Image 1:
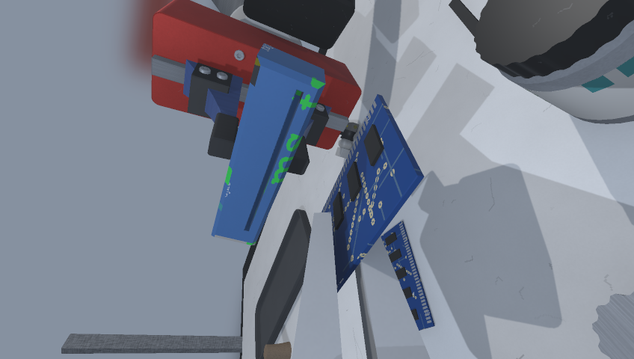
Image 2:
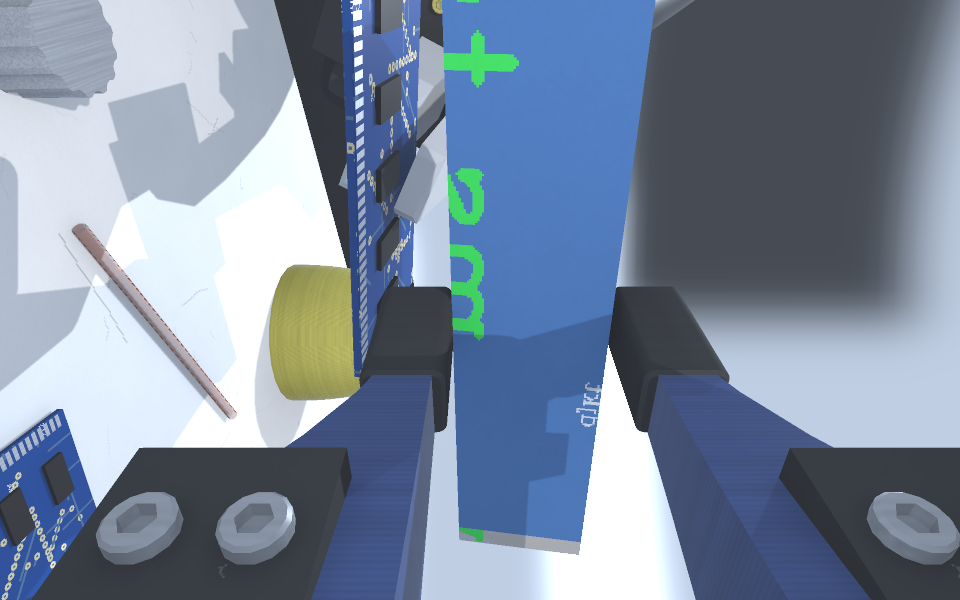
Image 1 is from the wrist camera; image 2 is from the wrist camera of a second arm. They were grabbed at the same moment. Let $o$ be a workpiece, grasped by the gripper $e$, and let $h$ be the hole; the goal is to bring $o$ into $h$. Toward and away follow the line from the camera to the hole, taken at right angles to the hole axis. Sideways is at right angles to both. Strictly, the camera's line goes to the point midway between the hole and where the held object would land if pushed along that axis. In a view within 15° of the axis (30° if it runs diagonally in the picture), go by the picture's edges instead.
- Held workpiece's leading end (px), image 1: (338, 180)
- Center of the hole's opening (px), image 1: (267, 176)
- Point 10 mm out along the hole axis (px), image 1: (264, 193)
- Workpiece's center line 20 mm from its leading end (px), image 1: (342, 218)
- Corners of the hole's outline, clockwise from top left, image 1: (296, 92), (302, 95), (249, 230), (244, 229)
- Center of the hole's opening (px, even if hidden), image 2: (510, 269)
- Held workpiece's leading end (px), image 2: (352, 204)
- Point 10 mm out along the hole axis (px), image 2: (515, 243)
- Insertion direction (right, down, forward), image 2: [-0.14, 0.50, -0.85]
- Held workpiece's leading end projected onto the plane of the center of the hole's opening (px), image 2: (349, 206)
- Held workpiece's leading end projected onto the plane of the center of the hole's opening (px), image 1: (338, 178)
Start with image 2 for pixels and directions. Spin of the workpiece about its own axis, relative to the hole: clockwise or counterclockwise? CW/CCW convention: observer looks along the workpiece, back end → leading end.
Counterclockwise
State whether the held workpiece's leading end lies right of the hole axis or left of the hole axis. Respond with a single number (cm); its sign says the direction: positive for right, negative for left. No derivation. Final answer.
-2.8
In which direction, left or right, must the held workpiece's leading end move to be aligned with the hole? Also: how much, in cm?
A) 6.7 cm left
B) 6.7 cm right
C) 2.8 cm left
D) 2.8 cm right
D
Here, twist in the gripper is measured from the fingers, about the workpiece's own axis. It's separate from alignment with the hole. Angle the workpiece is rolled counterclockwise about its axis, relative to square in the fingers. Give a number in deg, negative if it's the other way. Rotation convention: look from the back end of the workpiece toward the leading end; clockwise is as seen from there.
-20.6
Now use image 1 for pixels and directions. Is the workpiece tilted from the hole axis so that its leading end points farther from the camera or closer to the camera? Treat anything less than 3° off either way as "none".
none
